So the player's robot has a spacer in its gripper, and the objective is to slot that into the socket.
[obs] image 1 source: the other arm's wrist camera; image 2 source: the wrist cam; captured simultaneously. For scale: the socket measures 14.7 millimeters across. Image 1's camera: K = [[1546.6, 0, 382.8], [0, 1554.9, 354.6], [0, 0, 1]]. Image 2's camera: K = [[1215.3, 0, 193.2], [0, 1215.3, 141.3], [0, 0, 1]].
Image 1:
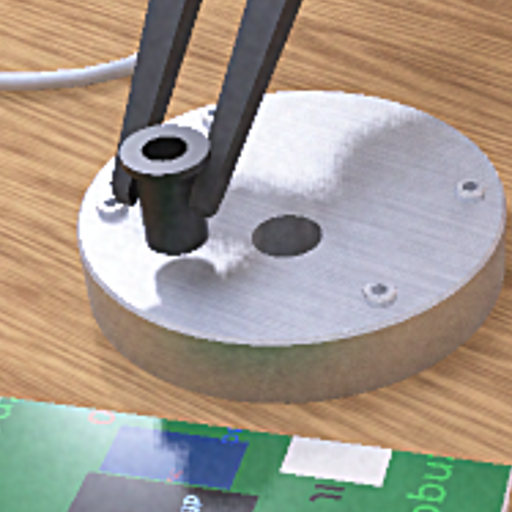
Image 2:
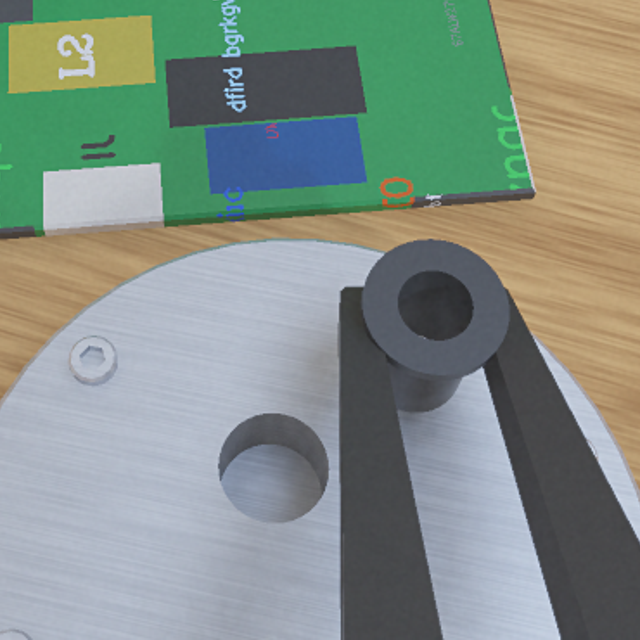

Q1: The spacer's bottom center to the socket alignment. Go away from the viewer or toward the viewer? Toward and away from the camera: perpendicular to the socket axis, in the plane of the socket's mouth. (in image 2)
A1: Toward
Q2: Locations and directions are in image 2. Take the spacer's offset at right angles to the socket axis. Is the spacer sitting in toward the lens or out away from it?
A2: out
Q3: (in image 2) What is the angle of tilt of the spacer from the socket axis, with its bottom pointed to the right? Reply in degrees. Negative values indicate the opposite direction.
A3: 0
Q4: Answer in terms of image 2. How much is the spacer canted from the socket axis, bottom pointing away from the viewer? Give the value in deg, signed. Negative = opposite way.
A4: 0
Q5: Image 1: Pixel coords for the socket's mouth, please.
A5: (287, 235)
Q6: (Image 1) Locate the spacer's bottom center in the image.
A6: (177, 236)
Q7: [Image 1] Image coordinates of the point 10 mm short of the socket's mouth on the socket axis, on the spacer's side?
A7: (283, 195)
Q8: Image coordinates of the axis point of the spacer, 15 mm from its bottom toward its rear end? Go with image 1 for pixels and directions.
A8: (168, 174)
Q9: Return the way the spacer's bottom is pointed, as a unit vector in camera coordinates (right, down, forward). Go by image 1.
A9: [0.03, 0.76, 0.65]
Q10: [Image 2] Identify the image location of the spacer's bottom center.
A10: (412, 365)
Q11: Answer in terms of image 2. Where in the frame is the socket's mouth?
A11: (273, 467)
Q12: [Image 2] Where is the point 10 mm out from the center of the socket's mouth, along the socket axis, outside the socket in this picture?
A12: (275, 445)
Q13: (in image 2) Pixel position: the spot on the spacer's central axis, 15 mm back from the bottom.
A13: (428, 323)
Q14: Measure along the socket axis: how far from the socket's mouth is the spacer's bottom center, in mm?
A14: 5.0 mm
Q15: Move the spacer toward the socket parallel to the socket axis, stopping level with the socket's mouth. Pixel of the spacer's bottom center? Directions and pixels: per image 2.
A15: (408, 378)
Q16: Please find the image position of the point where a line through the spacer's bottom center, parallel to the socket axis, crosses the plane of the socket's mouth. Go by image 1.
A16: (180, 256)
